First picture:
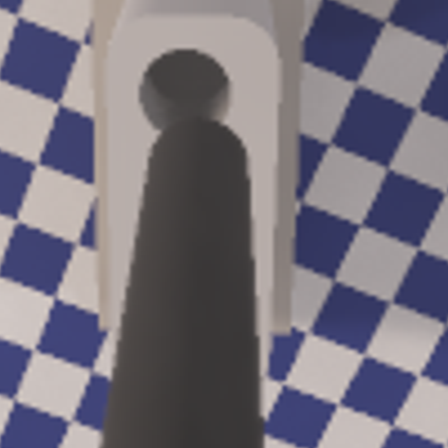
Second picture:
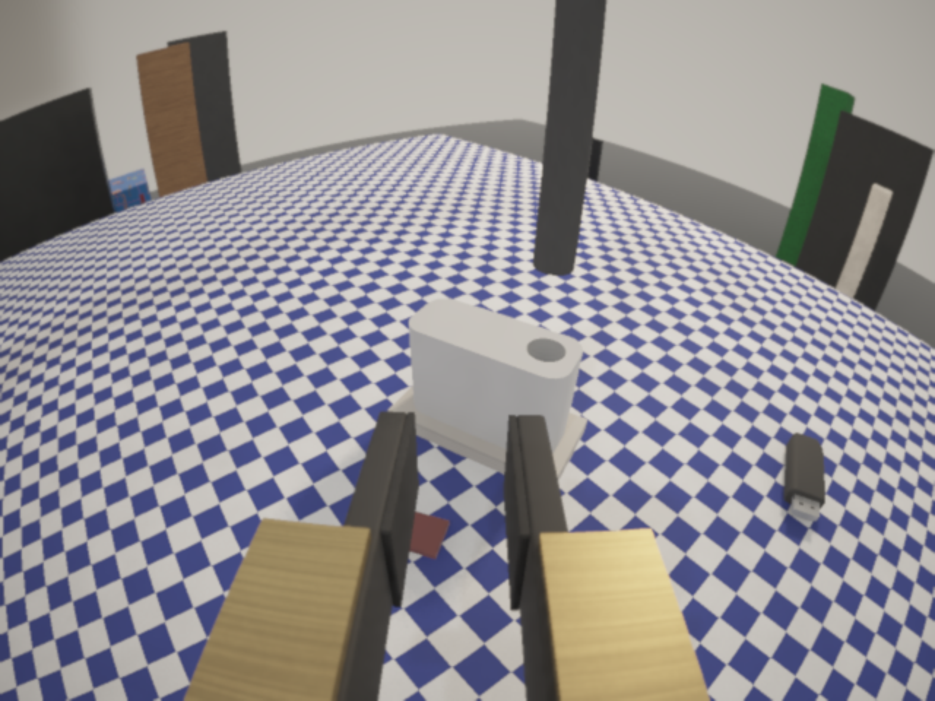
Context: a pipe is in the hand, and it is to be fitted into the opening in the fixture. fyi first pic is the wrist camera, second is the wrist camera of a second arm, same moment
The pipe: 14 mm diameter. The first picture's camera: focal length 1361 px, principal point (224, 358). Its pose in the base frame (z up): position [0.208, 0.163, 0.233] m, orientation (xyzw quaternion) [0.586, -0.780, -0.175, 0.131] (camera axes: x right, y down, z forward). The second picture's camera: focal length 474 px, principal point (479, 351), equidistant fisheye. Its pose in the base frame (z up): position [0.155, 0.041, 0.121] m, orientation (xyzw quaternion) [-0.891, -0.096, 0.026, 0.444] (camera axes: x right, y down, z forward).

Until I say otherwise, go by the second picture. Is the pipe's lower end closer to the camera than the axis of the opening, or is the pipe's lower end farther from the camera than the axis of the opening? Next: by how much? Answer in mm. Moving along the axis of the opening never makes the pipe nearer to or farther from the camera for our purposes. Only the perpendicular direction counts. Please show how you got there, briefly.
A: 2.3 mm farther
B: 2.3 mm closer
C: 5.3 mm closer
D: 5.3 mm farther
The second picture: tip at (553, 266), opening at (546, 349)
The first picture: tip at (198, 166), opening at (185, 94)
Let g be the gap along the axis, d the offset away from the second picture's camera, and s the offset to the right in the second picture
s ≈ -1.7 mm
In the second picture it looks 27.6 mm out along the axis: 0.81 g + 0.59 d = 27.6
In the first picture it looks 2.8 mm across the axis (right is positive): -0.92 d - 0.38 s = 2.8
Solving: g = 35.8 mm, d = -2.3 mm
Final answer: B
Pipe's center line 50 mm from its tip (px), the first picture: (190, 308)
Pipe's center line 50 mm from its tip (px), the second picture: (571, 114)
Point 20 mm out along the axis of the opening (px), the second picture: (553, 304)
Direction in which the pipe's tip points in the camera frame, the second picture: [-0.04, 0.80, 0.60]
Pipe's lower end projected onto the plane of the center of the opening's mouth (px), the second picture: (541, 352)
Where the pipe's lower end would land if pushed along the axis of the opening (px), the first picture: (202, 100)

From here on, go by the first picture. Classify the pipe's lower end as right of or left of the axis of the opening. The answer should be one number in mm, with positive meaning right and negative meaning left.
2.7

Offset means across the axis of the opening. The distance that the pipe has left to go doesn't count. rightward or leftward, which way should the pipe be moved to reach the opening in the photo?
leftward
